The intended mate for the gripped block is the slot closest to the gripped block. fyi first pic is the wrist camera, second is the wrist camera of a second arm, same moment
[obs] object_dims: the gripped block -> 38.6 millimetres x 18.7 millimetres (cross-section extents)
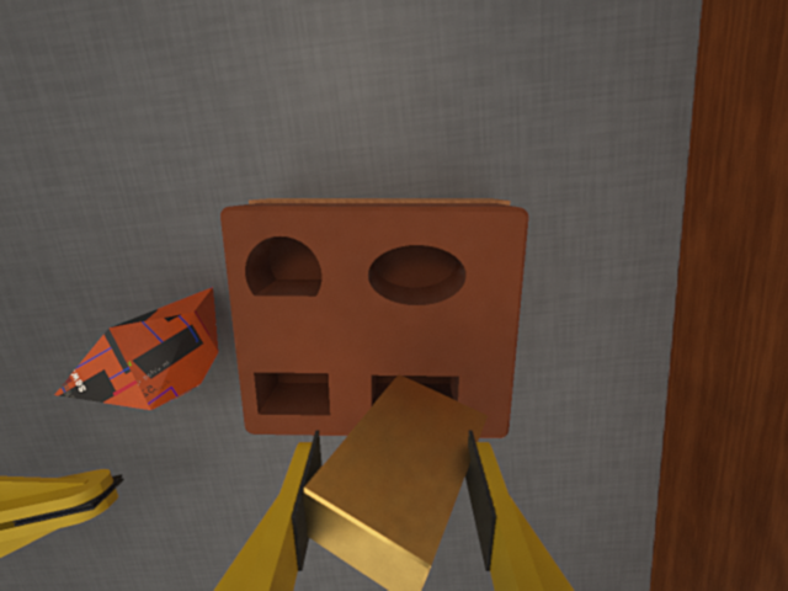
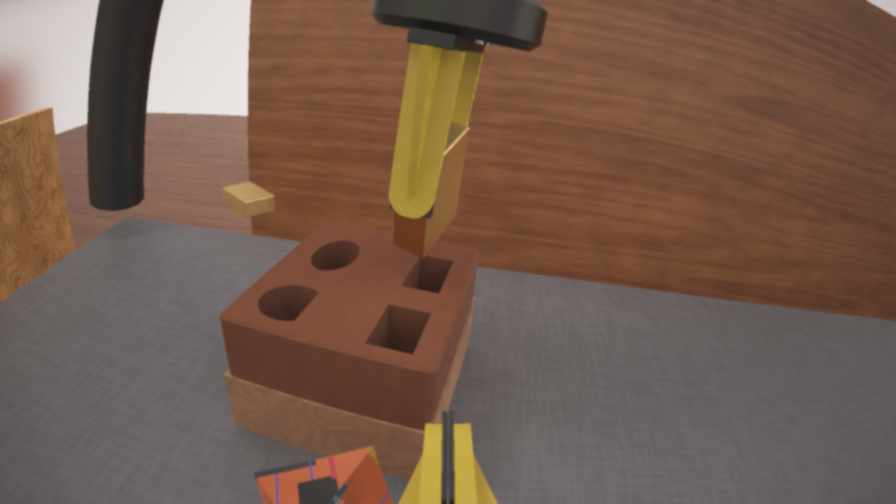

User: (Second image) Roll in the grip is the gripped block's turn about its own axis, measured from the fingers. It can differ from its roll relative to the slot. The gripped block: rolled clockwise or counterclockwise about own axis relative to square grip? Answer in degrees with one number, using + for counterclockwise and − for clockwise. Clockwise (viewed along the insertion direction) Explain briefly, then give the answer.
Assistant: Across its leading end, its midline runs from (412, 224) to (438, 236)
Square in the fingers, that would run from (411, 226) to (440, 234)
So it's rolled about 12° clockwise
Final answer: -12
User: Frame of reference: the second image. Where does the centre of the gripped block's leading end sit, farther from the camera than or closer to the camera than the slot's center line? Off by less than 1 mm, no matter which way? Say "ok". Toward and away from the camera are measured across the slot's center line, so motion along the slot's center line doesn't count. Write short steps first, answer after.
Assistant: The second image: leading end at (425, 230), slot at (428, 272)
The first image: leading end at (436, 410), slot at (414, 395)
Let g be the gap along the axis, d the offset away from the second image's camera, and s the offset to the right in the second image
s ≈ -4.2 mm
In the second image it looks 23.7 mm out along the axis: 0.88 g + 0.48 d = 23.7
In the first image it looks 8.6 mm across the axis (right is positive): 0.99 d + 0.14 s = 8.6
Solving: g = 21.9 mm, d = 9.3 mm
Final answer: farther
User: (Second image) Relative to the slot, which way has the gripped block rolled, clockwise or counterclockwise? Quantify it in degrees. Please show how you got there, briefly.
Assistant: Across its leading end, its midline runs from (412, 224) to (438, 236)
Matched to the slot, that would run from (411, 227) to (440, 234)
So it's rolled about 14° clockwise
Final answer: 14° clockwise
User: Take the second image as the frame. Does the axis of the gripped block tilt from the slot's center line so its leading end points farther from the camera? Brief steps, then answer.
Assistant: If it were straight, the gripped block would be seen about 67° from end-on
It's seen about 42° from end-on
Its rear end leans 67 - 42 = 25° closer to the camera, so its leading end points farther from the camera
Final answer: yes
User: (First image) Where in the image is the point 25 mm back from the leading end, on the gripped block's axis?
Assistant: (413, 450)
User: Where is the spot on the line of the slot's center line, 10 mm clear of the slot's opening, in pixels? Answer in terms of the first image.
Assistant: (415, 407)
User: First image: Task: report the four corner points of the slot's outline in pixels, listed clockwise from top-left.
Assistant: (371, 375), (459, 376), (457, 416), (371, 415)
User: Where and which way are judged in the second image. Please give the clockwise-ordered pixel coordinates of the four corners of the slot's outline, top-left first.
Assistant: (420, 254), (453, 261), (439, 293), (401, 286)
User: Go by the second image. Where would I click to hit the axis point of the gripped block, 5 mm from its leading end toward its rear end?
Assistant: (426, 224)
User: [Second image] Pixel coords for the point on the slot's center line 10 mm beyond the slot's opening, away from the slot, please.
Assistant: (430, 257)
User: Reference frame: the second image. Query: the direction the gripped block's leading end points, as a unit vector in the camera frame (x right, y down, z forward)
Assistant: [-0.10, 0.64, 0.76]
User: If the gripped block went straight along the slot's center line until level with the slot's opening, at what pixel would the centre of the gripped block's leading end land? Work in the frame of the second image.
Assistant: (422, 264)
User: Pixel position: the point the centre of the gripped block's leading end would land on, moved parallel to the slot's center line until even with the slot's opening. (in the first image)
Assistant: (432, 384)
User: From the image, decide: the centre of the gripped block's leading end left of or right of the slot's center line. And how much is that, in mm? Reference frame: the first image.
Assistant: 8.9 mm right
